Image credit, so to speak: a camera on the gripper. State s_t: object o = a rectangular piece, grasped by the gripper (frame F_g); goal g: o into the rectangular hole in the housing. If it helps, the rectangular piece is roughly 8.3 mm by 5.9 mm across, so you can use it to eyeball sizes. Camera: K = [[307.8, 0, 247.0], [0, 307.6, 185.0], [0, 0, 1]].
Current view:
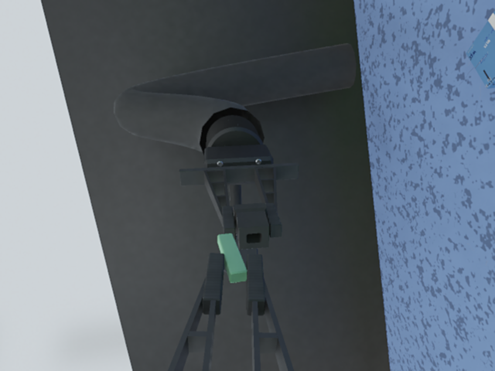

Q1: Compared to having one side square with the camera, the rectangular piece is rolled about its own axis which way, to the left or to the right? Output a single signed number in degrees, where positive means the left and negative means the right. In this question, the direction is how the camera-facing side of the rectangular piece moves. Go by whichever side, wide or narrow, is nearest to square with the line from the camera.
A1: -17

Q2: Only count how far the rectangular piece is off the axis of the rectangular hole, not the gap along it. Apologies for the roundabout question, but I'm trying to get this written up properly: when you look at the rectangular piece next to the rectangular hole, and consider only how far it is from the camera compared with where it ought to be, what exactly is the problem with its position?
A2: It's too close to the camera

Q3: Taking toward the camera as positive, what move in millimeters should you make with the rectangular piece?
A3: -10.2 mm

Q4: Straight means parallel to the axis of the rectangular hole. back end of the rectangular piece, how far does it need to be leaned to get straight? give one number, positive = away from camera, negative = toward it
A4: +4°

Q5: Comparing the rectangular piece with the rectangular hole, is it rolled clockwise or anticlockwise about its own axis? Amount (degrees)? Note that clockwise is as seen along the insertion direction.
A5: clockwise, 3 degrees
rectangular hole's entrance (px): x=254, y=238
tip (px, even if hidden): x=224, y=238
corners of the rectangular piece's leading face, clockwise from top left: x=218, y=235, x=231, y=233, x=231, y=241, x=218, y=242
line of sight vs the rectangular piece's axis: 32 degrees
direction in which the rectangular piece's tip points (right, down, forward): [-0.24, -0.34, 0.91]
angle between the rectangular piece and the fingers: 16 degrees
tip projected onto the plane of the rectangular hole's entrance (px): x=224, y=228
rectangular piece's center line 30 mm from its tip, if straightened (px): x=227, y=275
